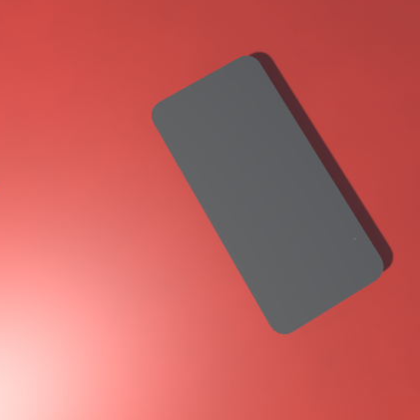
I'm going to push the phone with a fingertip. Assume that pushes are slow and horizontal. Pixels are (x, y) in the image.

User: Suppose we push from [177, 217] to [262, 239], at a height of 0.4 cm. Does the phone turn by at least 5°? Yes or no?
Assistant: Yes

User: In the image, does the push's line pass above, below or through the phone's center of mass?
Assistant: Below it

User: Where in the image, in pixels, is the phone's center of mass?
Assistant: [264, 189]

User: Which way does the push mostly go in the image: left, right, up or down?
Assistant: right
